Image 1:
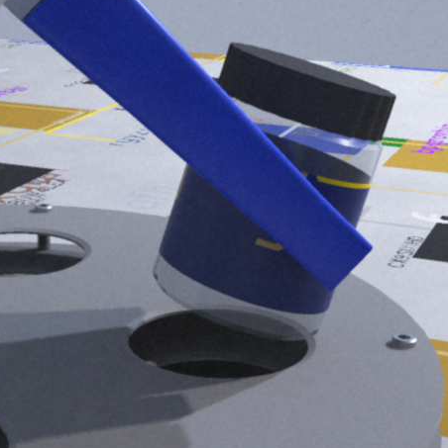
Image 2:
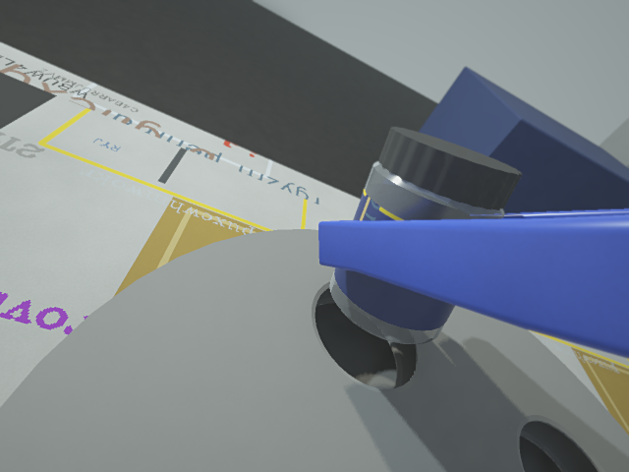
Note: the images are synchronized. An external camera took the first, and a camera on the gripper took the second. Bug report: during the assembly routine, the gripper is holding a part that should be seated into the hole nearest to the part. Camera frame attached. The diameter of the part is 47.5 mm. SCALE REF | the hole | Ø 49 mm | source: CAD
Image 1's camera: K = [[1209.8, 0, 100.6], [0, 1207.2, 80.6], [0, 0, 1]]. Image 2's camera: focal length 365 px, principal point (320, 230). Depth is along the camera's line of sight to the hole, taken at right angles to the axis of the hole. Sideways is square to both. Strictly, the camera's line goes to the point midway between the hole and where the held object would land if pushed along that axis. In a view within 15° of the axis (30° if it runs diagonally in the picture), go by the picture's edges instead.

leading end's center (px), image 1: (234, 304)
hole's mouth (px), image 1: (217, 338)
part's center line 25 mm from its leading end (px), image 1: (263, 217)
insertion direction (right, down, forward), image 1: [0.00, 0.98, 0.17]
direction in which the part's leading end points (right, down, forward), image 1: [-0.29, 0.95, 0.14]
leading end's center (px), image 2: (383, 305)
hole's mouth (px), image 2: (368, 329)
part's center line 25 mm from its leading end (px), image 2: (406, 253)
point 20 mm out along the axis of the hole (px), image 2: (395, 301)
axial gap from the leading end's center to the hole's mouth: 11 mm
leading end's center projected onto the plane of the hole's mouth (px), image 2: (369, 320)
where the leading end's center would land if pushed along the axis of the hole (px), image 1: (233, 342)
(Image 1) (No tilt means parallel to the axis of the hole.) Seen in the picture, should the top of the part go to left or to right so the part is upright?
left
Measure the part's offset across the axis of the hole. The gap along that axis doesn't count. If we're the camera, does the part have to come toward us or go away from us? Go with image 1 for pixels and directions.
away from us
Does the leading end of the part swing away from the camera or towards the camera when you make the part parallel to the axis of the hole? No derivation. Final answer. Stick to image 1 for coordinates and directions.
away
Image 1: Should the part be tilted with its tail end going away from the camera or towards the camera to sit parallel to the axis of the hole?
towards
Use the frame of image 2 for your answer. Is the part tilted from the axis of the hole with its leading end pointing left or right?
right
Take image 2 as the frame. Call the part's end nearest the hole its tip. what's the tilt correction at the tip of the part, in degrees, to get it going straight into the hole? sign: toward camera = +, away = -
-6°
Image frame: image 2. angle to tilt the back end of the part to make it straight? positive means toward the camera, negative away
+6°
